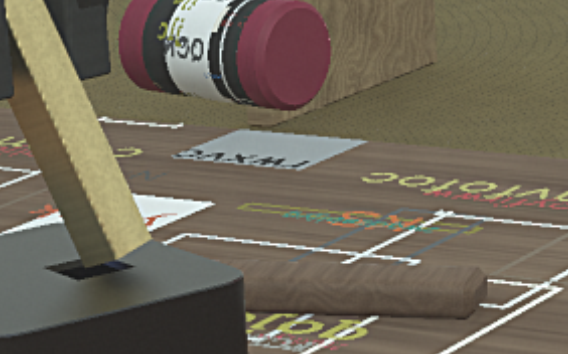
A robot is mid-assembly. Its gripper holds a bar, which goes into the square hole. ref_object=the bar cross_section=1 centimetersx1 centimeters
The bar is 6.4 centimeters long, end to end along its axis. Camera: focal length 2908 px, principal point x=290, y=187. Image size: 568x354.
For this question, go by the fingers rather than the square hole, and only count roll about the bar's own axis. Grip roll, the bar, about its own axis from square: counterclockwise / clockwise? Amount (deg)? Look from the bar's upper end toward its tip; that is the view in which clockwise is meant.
Clockwise, 2 degrees
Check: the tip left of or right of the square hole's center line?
Right
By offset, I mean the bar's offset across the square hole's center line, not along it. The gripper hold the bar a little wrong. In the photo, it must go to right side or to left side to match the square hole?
Left side
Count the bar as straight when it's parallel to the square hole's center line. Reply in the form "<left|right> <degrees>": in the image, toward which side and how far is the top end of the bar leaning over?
left 20
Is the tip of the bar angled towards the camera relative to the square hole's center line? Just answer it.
Yes
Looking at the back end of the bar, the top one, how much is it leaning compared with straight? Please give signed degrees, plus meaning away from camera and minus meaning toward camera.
+7°
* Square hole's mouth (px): x=89, y=267
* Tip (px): x=118, y=253
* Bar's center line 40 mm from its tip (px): x=27, y=55
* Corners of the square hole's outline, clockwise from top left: x=50, y=267, x=98, y=256, x=127, y=267, x=79, y=278
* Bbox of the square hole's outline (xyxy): [50, 256, 127, 278]
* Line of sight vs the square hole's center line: 75 degrees
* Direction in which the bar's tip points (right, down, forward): [0.40, 0.90, 0.14]
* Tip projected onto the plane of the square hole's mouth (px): x=119, y=266
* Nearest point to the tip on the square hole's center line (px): x=88, y=254
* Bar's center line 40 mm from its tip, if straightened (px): x=103, y=39
